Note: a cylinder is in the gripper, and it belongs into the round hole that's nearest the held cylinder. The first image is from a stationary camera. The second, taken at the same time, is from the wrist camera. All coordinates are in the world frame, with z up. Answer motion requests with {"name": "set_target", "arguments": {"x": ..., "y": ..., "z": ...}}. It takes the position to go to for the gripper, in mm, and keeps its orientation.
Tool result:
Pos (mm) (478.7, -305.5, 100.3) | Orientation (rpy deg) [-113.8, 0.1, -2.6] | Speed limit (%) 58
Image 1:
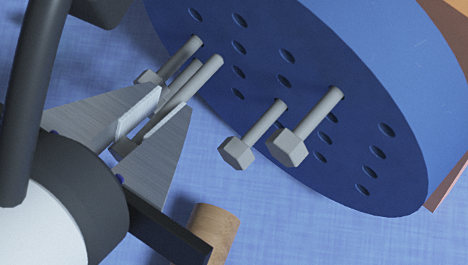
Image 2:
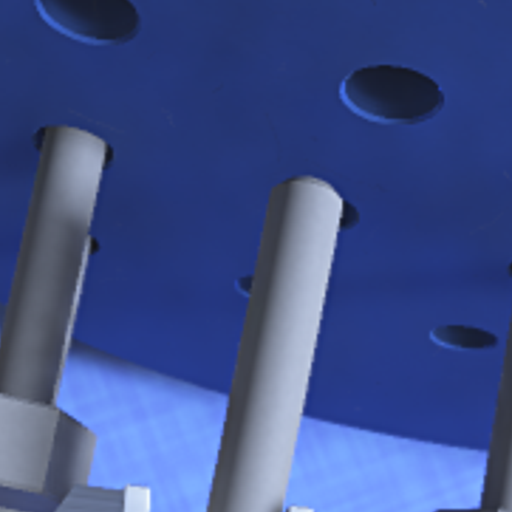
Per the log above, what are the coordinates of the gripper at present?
(478.7, -305.5, 100.3)
